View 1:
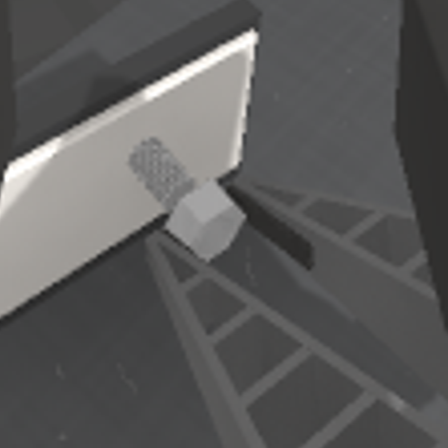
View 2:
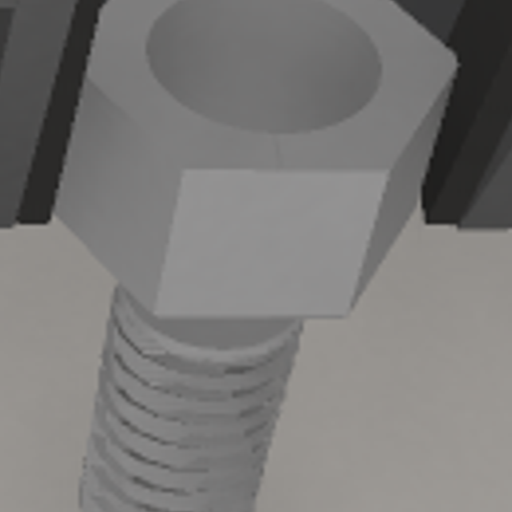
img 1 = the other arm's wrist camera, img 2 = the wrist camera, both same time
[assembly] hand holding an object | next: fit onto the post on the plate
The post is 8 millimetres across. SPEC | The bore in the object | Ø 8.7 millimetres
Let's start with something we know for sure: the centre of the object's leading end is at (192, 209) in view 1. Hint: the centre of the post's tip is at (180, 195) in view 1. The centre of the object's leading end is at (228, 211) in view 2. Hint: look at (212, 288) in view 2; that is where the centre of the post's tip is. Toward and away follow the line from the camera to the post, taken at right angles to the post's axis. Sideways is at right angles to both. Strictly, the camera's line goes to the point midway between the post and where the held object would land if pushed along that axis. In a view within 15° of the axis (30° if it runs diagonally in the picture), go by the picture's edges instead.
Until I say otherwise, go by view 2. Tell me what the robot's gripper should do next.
It's lined up and straight, so slide it straight on.
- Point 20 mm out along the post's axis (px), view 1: (249, 275)
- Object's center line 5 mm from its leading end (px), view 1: (209, 229)
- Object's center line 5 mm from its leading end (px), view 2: (254, 100)
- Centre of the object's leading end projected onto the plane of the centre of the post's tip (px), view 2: (211, 288)
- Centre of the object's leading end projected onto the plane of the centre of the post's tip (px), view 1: (180, 195)
